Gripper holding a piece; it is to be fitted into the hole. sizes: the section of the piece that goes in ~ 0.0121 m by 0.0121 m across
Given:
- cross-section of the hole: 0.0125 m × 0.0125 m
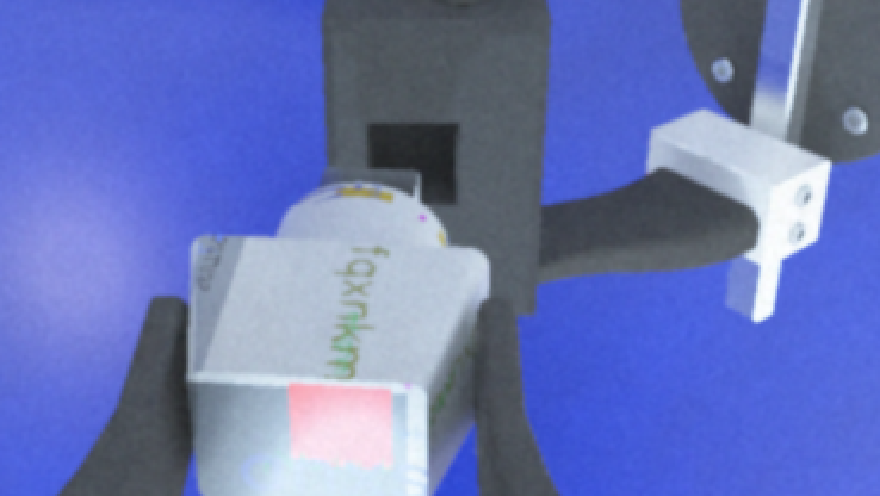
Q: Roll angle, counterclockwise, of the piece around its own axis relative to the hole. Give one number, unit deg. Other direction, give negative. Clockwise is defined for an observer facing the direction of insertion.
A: 0
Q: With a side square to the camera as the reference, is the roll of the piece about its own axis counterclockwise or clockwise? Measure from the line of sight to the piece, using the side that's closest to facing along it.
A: counterclockwise
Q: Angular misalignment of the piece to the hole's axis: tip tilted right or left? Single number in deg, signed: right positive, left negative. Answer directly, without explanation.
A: 5
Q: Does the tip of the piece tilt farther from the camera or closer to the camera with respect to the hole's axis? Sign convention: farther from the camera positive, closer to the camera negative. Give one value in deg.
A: 0
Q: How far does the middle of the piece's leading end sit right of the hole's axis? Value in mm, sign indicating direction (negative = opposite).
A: -5
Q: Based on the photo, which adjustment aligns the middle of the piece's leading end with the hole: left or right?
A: right
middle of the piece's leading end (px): (376, 200)
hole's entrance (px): (412, 164)
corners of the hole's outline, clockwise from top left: (366, 123), (458, 124), (456, 204), (368, 203)
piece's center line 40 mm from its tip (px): (326, 383)
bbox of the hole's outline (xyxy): [366, 123, 458, 204]
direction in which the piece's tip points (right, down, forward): [0.09, -0.47, 0.88]
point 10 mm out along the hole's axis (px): (411, 199)
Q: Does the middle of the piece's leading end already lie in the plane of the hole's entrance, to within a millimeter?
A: no
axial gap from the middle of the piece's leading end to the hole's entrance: 11 mm
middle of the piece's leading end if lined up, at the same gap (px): (411, 204)
